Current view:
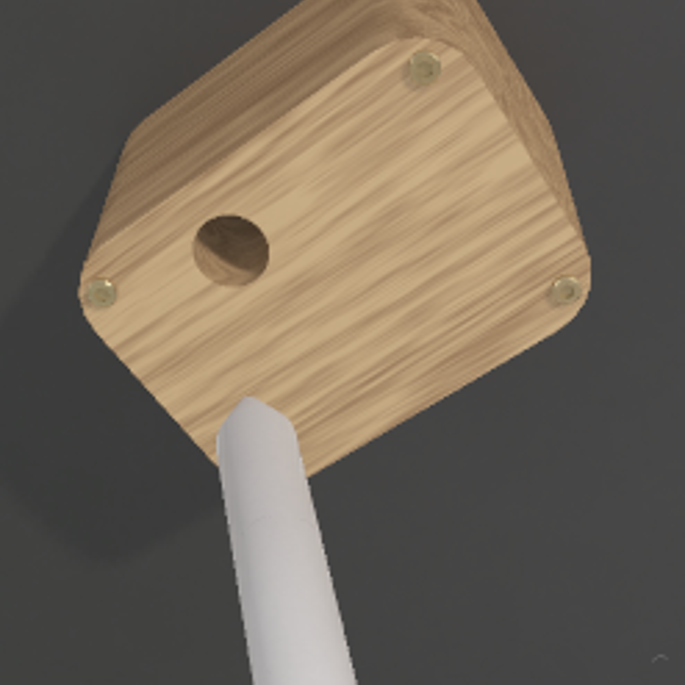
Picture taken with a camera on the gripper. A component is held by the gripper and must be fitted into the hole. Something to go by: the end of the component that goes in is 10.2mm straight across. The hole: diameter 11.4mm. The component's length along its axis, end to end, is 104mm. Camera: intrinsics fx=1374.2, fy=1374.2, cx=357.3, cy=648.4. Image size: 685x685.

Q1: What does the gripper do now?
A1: Tilt the component's tail end 9° left, pivoting on its tip. Move the component 0.0053 m left and 0.0037 m toward the camera. Then push it straight in.
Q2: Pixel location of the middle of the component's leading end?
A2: (248, 404)
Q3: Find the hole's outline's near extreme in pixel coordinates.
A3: (235, 215)
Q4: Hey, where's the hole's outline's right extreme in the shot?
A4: (269, 258)
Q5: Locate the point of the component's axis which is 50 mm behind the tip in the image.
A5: (299, 655)
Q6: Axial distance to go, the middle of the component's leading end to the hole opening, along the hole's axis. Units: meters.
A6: 0.0357 m
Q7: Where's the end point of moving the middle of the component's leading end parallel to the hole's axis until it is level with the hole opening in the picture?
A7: (262, 280)
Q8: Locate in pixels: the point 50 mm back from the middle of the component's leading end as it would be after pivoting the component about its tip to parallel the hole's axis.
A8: (219, 658)
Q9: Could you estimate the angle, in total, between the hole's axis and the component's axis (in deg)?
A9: 9°
